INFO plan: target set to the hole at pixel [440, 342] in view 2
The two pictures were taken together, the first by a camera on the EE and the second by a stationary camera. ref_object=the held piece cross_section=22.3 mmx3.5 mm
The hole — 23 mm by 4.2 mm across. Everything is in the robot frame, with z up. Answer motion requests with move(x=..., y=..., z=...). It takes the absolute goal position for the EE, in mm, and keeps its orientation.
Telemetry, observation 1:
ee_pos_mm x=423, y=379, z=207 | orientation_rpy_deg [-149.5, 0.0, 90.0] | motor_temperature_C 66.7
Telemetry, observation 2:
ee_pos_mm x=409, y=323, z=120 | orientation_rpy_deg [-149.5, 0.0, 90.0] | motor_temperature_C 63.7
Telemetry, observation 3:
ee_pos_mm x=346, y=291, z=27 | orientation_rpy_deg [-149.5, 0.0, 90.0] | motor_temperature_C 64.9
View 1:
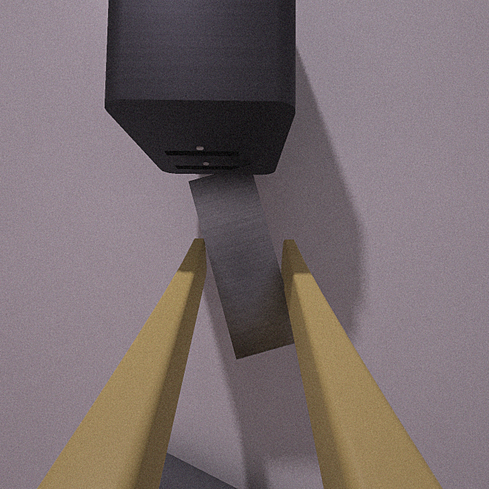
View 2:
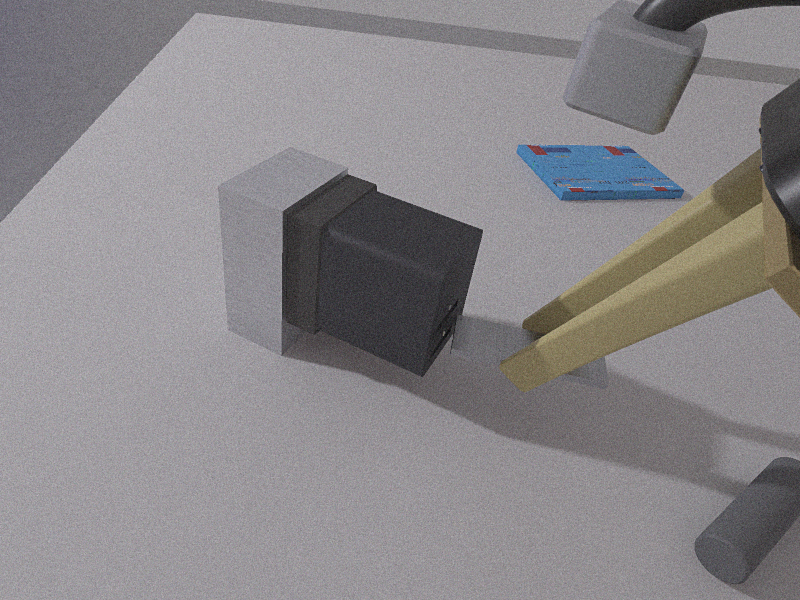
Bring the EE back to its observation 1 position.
move(x=423, y=379, z=207)
